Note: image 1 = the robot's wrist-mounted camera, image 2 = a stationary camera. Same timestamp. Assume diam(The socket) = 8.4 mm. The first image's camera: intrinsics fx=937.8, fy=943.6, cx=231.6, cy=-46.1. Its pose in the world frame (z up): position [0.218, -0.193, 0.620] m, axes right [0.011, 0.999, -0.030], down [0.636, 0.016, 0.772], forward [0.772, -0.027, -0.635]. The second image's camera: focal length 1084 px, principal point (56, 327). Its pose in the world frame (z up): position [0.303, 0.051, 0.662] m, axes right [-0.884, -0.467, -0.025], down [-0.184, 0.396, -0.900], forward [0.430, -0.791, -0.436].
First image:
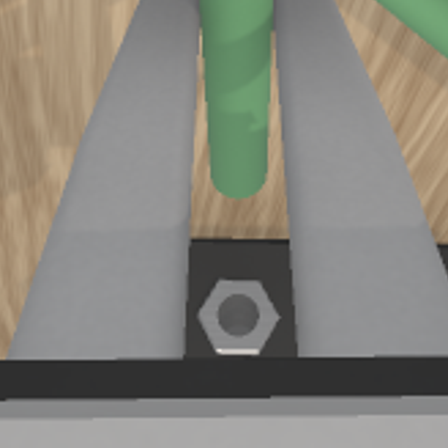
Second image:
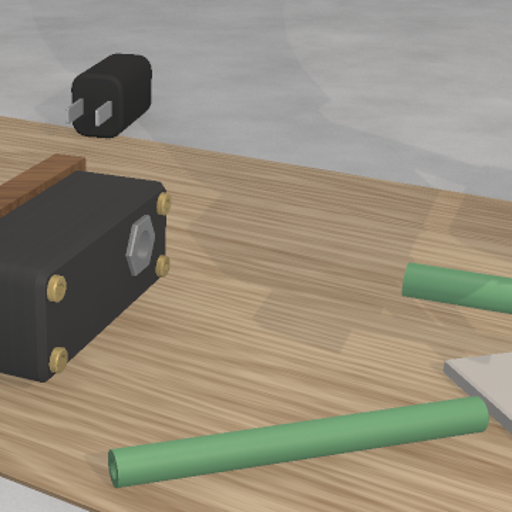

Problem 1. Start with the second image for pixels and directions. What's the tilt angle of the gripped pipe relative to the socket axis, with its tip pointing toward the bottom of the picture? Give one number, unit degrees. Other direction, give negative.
0

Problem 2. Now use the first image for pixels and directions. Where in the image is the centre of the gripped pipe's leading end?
(238, 171)

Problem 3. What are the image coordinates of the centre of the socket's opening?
(238, 314)

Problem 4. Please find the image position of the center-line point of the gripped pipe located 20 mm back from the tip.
(237, 99)

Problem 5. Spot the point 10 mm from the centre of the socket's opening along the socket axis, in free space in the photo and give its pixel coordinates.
(237, 297)

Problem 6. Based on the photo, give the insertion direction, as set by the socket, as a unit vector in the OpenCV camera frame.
[0.01, 0.64, 0.77]

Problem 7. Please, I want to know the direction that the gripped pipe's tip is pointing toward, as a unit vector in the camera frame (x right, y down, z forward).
[0.01, 0.64, 0.77]

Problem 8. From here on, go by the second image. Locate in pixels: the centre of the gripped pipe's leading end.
(406, 279)

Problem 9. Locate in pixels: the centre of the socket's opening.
(143, 245)

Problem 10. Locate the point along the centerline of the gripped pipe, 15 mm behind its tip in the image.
(472, 289)

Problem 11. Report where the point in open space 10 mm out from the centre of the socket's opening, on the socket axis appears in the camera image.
(178, 251)

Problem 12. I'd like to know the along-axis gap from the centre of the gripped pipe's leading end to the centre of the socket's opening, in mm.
67.8

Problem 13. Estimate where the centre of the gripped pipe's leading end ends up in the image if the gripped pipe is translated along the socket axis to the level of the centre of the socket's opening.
(143, 236)

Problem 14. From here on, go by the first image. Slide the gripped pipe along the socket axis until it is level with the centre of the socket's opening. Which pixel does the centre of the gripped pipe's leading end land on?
(240, 328)
